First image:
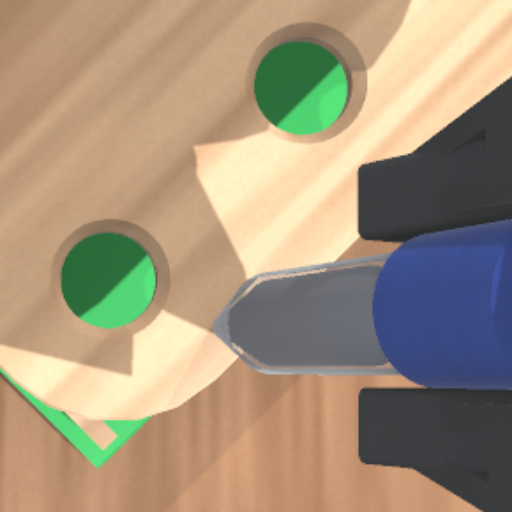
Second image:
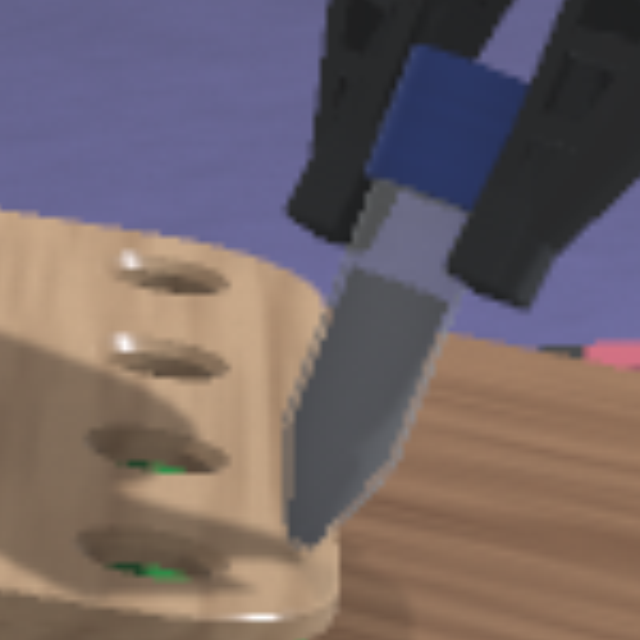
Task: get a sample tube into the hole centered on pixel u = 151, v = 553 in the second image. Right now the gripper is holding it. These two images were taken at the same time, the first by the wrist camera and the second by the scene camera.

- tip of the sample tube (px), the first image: [223, 326]
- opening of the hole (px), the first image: [110, 279]
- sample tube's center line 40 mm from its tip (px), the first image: [436, 310]
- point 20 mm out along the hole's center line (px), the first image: [128, 270]
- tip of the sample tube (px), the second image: [297, 549]
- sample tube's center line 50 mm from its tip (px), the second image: [466, 113]
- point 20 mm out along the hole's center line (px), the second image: [181, 374]
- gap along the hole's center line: 1.0 mm
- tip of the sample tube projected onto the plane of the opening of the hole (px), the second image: [296, 558]
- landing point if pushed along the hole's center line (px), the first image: [221, 326]
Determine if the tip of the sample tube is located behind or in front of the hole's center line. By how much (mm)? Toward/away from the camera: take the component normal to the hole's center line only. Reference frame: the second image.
behind, 7.0 mm
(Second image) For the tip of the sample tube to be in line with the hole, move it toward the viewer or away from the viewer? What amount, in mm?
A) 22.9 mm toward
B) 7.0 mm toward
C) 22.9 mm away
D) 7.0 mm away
B
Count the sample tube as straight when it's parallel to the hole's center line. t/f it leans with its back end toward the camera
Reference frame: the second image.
false
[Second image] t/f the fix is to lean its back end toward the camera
true
